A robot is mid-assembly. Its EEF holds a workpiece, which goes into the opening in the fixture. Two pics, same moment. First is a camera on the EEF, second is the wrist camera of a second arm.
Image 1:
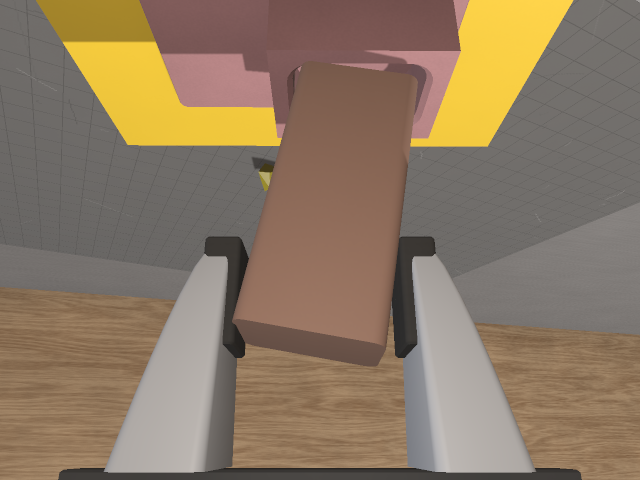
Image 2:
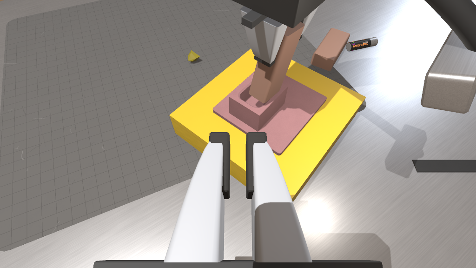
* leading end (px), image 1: [356, 95]

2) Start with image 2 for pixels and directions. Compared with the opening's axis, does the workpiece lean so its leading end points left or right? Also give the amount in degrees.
left, 9 degrees

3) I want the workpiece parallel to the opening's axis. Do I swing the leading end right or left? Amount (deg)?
right, 9 degrees
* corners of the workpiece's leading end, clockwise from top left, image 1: [300, 59], [419, 75], [406, 127], [302, 112]
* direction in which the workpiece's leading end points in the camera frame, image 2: [-0.17, 0.63, 0.76]

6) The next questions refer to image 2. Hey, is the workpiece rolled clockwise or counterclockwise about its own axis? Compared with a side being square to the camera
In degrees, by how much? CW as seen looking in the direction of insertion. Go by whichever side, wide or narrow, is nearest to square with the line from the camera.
clockwise, 23 degrees
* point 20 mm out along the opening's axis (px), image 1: [359, 154]
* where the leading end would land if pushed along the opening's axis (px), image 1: [356, 85]
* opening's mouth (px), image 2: [258, 91]
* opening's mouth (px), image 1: [357, 100]
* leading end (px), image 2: [264, 91]

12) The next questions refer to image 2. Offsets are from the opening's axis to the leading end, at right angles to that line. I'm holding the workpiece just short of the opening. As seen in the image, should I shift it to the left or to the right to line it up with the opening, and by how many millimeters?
To the left, 6.2 mm
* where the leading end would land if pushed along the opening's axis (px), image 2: [264, 93]
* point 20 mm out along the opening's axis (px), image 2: [260, 77]

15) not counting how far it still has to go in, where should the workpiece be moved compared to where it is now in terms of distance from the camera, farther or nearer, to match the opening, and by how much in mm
farther, 2.8 mm
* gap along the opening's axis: 3.8 mm

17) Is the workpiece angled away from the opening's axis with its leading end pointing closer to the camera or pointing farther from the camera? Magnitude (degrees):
closer, 7 degrees

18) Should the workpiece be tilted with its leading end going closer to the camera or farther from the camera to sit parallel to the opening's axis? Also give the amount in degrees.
farther, 7 degrees
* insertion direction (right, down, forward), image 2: [0.00, 0.56, 0.83]
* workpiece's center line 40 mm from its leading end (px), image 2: [274, 60]

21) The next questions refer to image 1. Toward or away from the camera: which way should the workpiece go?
Away from the camera

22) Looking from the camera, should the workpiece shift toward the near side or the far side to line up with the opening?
Far side
